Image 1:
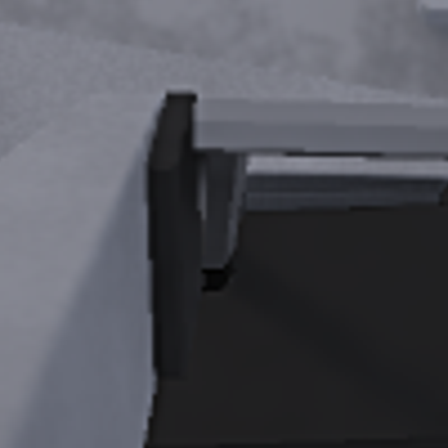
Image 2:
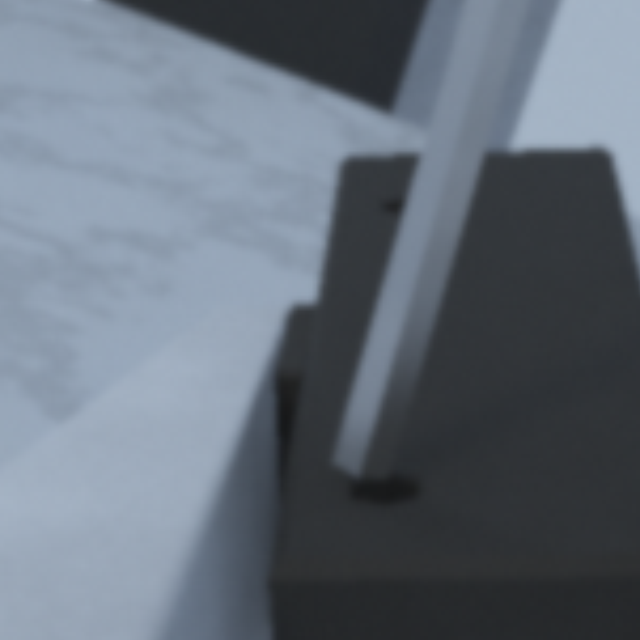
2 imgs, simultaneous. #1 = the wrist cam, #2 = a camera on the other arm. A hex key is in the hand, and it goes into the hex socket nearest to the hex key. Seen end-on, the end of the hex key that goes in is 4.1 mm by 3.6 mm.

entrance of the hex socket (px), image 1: (209, 270)
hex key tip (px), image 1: (212, 250)
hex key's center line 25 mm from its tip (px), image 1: (216, 213)
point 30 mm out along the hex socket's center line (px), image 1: (185, 127)
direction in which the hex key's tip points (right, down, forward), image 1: [0.02, 0.22, 0.97]
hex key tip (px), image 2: (360, 469)
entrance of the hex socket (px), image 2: (386, 487)
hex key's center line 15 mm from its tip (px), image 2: (425, 246)
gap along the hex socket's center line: 1.1 mm
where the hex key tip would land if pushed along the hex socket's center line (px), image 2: (360, 485)
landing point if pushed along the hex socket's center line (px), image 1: (213, 255)
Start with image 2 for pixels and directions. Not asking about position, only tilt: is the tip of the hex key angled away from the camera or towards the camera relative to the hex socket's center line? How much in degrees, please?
3° towards
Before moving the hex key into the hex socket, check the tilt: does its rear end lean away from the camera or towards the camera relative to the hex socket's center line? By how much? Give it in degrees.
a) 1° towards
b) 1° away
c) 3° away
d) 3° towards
c
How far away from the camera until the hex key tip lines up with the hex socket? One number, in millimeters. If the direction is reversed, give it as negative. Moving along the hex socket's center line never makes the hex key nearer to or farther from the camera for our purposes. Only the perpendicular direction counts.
-0.5
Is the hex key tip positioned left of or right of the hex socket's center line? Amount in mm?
1.6 mm left
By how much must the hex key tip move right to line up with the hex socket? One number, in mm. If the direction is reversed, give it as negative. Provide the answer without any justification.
1.6
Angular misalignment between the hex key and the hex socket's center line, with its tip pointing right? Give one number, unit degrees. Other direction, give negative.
-18
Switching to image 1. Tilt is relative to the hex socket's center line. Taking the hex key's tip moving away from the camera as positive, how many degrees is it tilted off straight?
18°
